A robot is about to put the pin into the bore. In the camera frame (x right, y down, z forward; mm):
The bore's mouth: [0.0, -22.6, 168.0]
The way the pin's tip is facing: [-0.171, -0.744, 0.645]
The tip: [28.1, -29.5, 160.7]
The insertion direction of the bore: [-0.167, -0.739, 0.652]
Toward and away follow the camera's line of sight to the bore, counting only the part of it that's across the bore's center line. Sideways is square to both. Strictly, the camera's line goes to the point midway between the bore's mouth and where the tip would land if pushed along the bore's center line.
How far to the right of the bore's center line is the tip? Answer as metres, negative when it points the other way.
0.0295
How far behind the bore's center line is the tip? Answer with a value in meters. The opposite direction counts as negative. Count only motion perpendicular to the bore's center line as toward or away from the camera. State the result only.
-0.0008
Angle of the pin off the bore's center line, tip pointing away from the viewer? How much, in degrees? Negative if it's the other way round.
-1
